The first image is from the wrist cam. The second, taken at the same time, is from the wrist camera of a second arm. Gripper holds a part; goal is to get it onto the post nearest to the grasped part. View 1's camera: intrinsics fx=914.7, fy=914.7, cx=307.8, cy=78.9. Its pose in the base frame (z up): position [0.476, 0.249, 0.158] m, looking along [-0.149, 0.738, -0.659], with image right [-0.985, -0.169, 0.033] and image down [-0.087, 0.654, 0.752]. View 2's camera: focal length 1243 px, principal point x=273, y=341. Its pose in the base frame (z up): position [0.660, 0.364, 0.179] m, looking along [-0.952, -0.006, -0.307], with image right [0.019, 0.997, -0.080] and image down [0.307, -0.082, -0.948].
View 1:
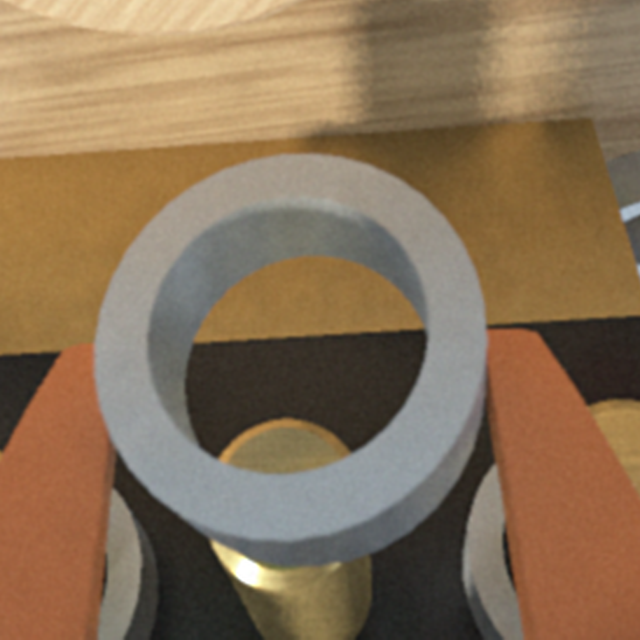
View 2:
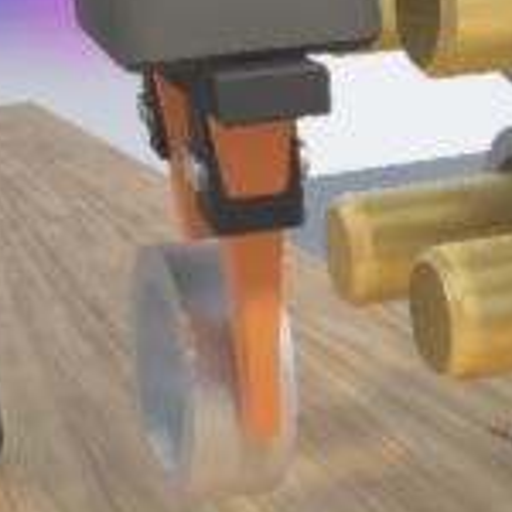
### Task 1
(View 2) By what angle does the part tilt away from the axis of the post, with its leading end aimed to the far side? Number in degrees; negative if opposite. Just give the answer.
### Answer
6

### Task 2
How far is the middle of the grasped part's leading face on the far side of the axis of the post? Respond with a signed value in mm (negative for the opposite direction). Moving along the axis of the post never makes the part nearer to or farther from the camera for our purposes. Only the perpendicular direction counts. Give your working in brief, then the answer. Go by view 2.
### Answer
View 2: leading end at x=253, y=365, post at x=429, y=317
View 1: leading end at x=307, y=372, post at x=283, y=495
Let g be the gap along the axis, d the offset away from view 2's camera, and s the offset downward in view 2
s ≈ 3.4 mm
In view 2 it looks 31.2 mm out along the axis: 0.94 g + 0.34 d = 31.2
In view 1 it looks 7.2 mm across the axis (right is positive): 1.0 d - 0.05 s = 7.2
Solving: g = 30.5 mm, d = 7.4 mm
So: 7.4

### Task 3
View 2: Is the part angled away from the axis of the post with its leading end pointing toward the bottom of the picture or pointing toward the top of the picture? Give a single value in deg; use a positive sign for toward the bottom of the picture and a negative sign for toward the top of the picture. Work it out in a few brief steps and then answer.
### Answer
Leading end at x=253, y=365
10 mm back along its center line: x=198, y=370
If it were straight, that would be at x=197, y=374
The difference has a component of 3.2 px toward the top of the picture
At about 5.83 px/mm, that's 3.2 / 5.83 = 0.5 mm
Its rear end leans asin(0.5 / 10) = 3° that way, so its leading end points toward the bottom of the picture
So: 3

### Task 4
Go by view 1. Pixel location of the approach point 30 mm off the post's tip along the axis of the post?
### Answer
x=261, y=420

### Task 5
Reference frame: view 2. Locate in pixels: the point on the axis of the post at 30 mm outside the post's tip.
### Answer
x=262, y=343

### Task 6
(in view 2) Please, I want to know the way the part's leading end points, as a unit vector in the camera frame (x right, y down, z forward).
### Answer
[0.94, -0.09, 0.32]

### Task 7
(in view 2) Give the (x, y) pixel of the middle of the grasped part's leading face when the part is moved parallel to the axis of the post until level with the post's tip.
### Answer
x=418, y=338

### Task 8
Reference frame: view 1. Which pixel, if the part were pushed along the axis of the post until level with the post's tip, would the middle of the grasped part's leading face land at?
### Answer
x=321, y=455

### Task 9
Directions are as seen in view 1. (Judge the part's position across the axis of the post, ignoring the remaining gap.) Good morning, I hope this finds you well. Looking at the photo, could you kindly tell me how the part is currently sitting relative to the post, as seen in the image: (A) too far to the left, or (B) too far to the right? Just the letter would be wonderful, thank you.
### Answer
B

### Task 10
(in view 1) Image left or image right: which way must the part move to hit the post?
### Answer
Image left
